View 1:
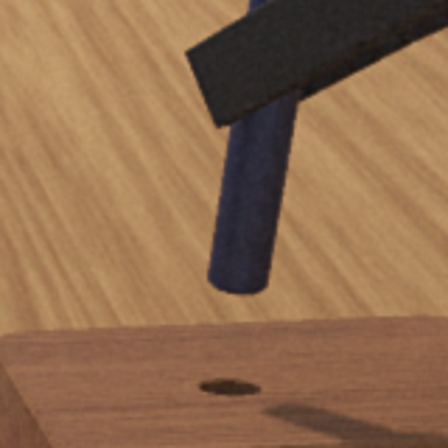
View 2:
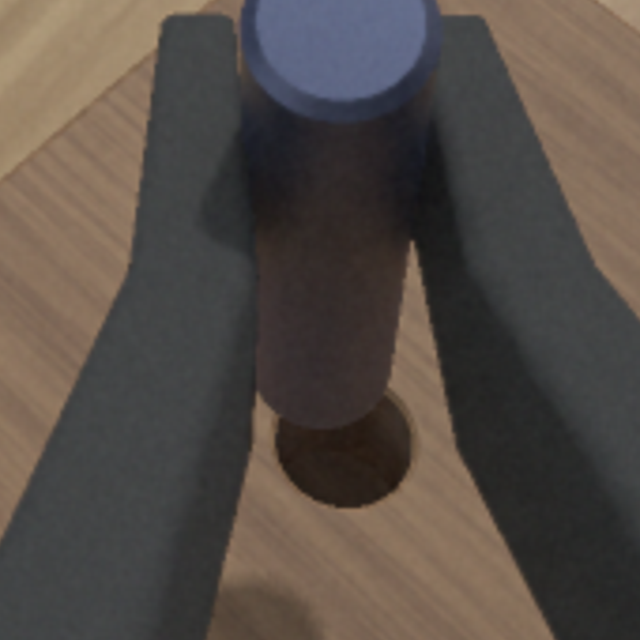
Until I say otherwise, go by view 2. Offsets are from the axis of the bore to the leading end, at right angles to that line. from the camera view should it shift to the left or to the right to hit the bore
to the right
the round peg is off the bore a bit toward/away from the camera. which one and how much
toward, 2.3 mm
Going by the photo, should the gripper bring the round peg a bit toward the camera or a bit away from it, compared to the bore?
A bit away from the camera, 2.3 mm.
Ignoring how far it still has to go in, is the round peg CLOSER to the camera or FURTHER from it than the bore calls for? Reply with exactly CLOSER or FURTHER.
CLOSER
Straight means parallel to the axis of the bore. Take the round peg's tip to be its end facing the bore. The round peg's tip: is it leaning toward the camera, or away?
away
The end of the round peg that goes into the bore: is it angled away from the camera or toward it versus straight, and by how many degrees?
Away from the camera, 9°
